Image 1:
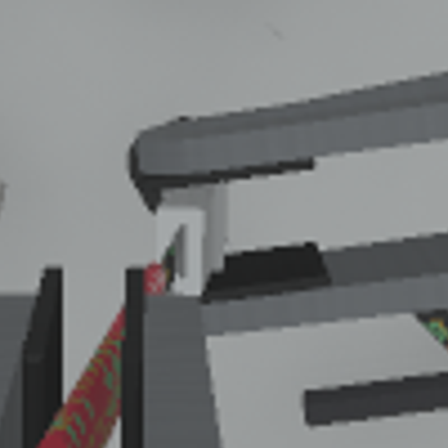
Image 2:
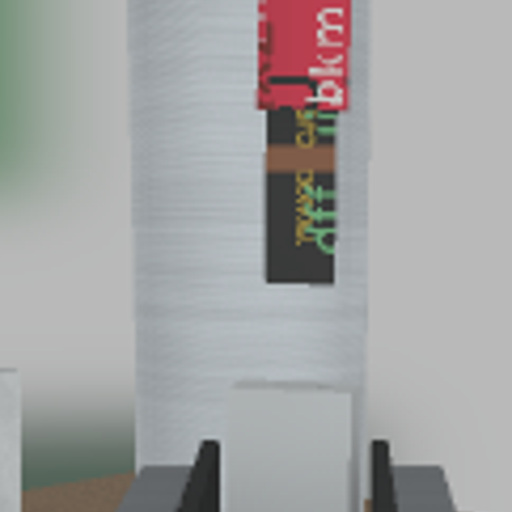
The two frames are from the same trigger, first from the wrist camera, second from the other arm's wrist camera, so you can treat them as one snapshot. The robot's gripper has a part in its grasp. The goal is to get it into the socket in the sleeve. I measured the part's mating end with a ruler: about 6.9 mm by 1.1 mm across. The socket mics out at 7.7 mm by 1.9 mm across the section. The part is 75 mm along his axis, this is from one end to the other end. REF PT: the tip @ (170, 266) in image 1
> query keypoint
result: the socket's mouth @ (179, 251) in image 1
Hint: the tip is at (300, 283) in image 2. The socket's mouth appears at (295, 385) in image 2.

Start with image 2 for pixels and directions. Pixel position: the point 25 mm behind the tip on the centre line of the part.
(303, 18)
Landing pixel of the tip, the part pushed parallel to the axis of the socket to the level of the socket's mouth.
(299, 385)
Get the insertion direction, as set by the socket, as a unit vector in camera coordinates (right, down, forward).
[-0.02, 0.99, 0.13]
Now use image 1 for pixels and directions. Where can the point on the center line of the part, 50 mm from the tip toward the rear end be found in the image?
(106, 387)
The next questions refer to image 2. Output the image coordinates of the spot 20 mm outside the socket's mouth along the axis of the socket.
(297, 178)
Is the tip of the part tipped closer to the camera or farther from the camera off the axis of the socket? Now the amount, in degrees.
Closer, 0.4°
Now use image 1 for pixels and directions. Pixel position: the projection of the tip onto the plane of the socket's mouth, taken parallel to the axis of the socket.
(178, 249)
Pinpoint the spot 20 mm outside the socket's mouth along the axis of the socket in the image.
(162, 287)
